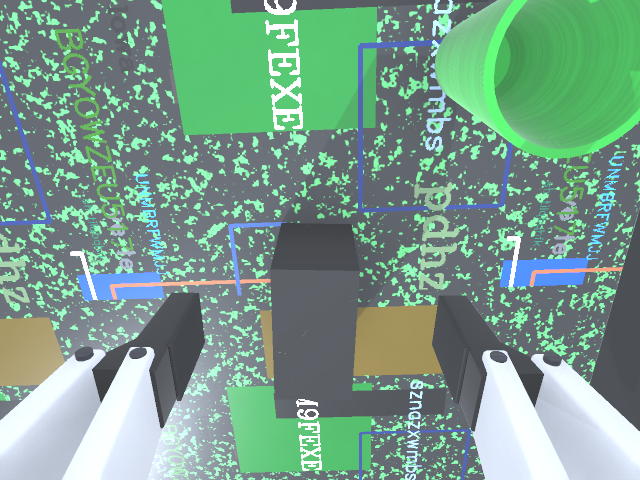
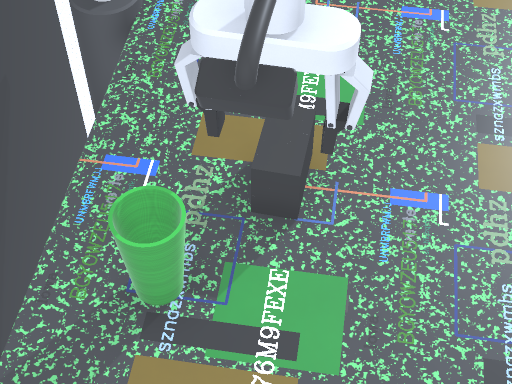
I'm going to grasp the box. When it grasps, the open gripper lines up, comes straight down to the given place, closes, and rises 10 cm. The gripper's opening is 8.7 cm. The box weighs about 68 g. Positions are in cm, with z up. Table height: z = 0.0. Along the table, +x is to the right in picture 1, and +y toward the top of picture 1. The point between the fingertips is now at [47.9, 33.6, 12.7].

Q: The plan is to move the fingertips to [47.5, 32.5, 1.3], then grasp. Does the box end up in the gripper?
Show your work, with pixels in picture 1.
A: Open fingertips: [244, 230] and [382, 232]
Their height above the table: 1.3 cm
Way in: clear.
The fingers overlap it by 5.3 cm from their tips.
Width at the pads: 4.5 cm
Once gripped, the pads press on it head-on.
Weight: about 68 g
Center of mass: [314, 307], 4.2 cm horizontally from the middle of where it's gripped
The pads can hold that.
Answer: Yes.

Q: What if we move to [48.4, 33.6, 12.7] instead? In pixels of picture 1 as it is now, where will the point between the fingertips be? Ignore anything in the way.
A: [334, 319]

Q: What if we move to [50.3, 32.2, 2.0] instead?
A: [358, 239]

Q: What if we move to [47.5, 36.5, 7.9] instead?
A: [311, 205]

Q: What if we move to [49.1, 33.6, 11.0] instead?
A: [349, 296]

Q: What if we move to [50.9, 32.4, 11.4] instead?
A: [391, 325]

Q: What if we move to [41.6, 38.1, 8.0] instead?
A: [175, 169]

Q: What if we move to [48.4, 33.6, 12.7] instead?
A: [333, 319]

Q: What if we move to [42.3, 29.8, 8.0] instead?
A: [211, 328]
